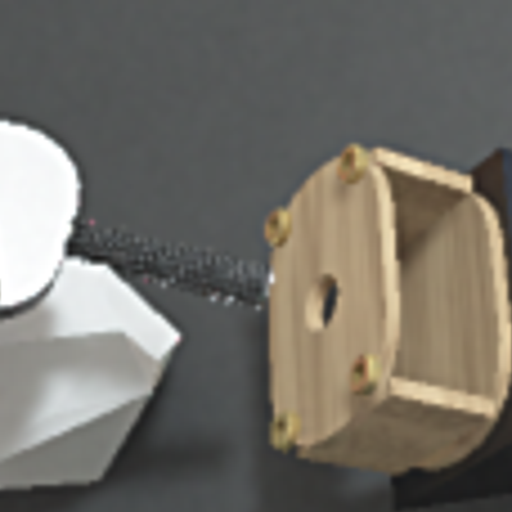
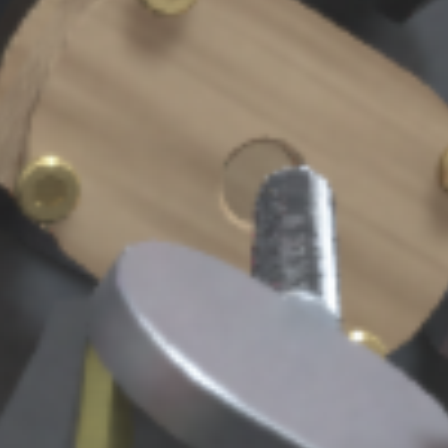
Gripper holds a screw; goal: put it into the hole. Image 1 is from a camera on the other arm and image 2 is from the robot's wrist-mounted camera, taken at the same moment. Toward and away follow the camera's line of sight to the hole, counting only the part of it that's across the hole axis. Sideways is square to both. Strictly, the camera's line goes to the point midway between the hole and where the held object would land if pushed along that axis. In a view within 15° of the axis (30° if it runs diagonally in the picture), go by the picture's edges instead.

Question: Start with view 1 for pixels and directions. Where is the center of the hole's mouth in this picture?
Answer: (321, 302)
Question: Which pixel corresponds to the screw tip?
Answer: (267, 288)
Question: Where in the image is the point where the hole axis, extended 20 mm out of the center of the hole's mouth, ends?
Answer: (213, 275)
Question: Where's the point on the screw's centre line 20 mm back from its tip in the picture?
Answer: (144, 257)
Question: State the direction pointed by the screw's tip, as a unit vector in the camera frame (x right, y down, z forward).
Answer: [0.92, 0.25, 0.31]
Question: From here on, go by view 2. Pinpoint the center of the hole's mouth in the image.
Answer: (264, 185)
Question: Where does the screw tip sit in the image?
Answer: (295, 202)
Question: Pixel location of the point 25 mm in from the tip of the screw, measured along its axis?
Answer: (294, 301)
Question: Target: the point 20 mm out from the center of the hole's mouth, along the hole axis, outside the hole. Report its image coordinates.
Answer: (330, 221)
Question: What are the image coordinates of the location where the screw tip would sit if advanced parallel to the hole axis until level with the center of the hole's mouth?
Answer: (262, 185)
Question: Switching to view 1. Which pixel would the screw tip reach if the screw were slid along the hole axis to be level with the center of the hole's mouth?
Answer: (321, 302)
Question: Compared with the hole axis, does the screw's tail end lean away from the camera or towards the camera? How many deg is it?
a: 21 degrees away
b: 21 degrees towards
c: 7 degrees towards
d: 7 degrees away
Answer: a
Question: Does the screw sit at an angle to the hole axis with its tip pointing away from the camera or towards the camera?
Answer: towards
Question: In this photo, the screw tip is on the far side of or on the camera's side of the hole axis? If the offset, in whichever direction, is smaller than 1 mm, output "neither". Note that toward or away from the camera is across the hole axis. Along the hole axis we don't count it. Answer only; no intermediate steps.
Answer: neither
